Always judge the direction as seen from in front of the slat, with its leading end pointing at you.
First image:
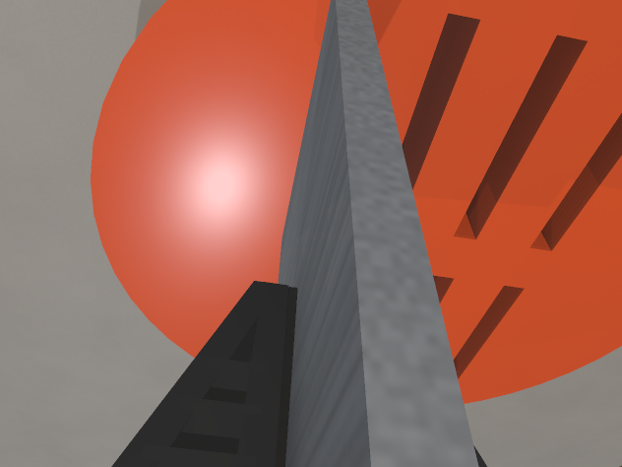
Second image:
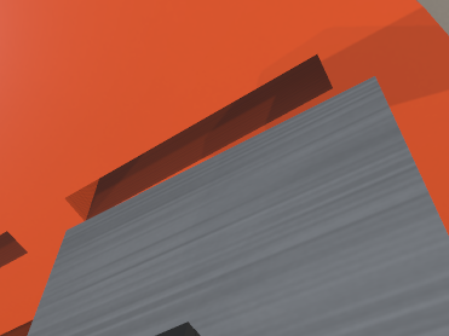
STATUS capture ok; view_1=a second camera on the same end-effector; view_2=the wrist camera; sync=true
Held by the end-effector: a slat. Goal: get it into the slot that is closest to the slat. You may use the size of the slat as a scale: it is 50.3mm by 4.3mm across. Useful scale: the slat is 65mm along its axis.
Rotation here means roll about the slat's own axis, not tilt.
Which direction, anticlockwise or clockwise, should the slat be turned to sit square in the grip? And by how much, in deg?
1° clockwise
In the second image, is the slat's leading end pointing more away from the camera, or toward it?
away
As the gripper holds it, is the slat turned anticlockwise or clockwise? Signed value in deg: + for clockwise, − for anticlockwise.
-1
